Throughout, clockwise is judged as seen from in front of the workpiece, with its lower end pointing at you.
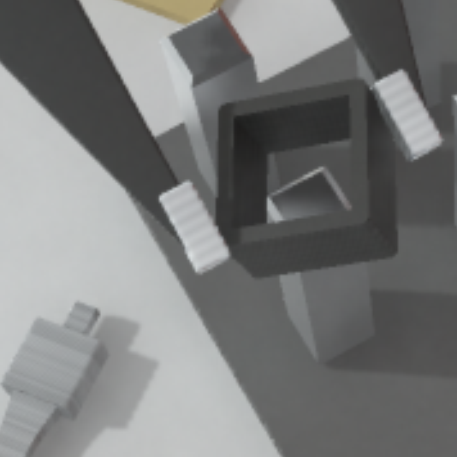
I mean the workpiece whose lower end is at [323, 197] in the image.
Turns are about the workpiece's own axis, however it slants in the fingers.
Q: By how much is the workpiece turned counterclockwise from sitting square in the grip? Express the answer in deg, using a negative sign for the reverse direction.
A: 30
